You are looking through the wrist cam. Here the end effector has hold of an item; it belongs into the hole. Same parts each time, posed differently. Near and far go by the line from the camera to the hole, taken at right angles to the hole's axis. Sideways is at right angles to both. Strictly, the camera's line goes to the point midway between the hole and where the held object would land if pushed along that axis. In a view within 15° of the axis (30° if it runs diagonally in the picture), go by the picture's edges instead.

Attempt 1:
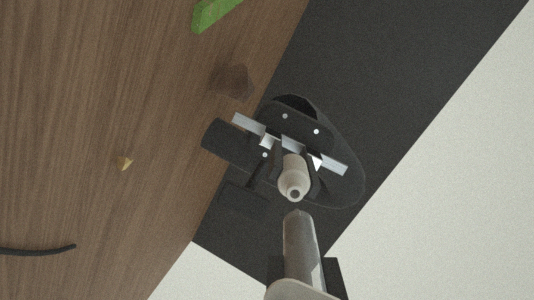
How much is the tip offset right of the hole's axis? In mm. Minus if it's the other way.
0
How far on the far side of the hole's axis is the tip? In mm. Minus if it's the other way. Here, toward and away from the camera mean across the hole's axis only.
0

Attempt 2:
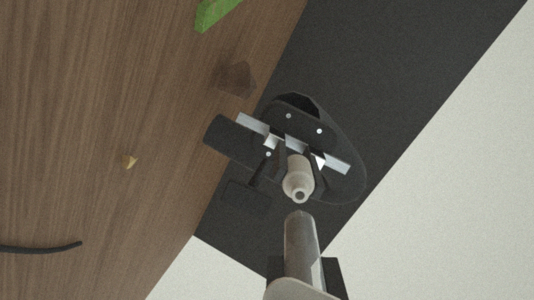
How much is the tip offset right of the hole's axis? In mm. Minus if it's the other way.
-2
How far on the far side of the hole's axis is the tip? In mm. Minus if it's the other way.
-3

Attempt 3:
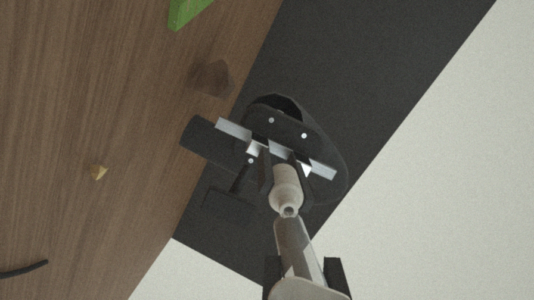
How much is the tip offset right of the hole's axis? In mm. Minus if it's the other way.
-2
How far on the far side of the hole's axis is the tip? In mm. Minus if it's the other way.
-3

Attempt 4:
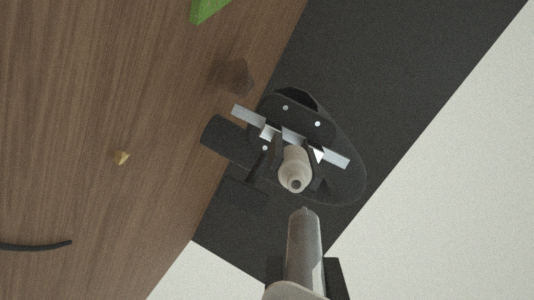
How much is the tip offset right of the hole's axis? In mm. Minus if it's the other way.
+3
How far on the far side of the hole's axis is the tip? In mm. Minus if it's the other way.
+8

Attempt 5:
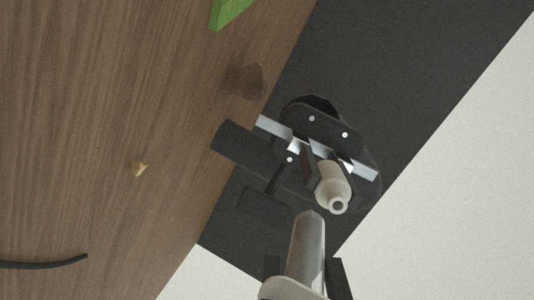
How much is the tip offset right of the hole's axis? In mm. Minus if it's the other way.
-16

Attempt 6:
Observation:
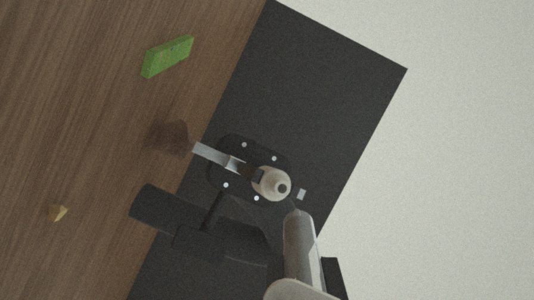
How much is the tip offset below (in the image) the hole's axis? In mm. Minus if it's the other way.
+8
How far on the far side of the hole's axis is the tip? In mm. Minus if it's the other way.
+5

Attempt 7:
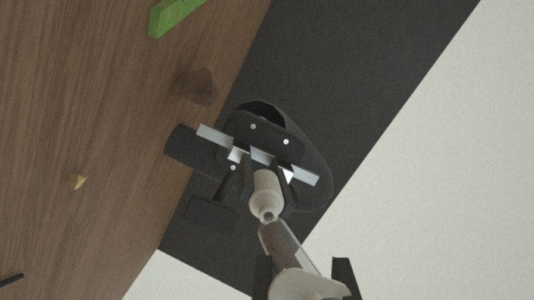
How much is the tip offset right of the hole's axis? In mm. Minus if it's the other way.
-1
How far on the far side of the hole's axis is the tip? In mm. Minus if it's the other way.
-1

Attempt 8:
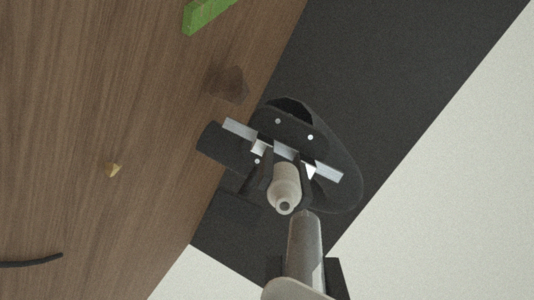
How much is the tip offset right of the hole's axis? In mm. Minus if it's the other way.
+12
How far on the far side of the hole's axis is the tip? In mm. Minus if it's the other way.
0
